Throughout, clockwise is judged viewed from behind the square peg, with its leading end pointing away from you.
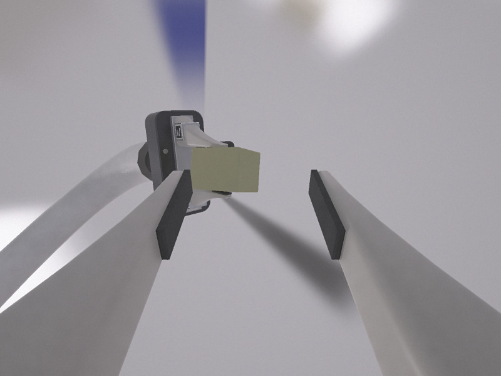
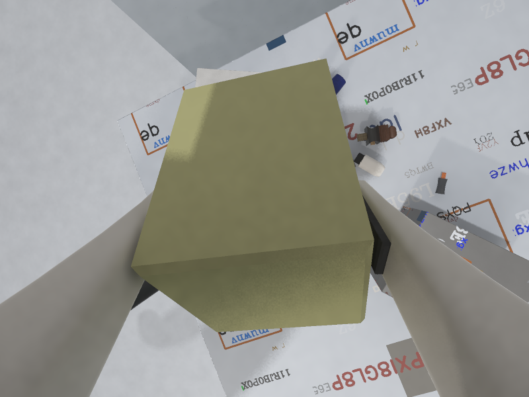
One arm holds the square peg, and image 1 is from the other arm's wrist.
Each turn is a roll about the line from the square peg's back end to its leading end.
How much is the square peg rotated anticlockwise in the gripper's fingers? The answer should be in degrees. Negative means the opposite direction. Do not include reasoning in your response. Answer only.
13.1
